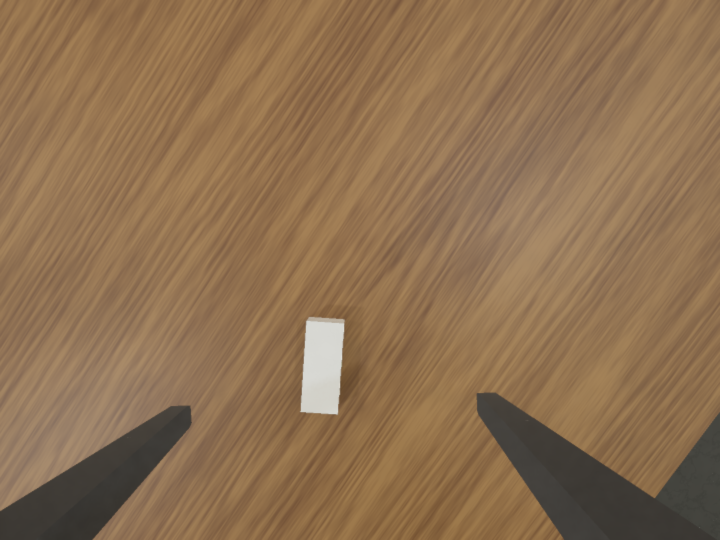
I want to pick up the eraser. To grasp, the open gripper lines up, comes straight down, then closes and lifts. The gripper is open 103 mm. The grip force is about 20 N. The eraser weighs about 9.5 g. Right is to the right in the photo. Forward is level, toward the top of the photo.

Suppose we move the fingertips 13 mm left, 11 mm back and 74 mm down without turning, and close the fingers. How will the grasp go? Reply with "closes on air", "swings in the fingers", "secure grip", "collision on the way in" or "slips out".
secure grip
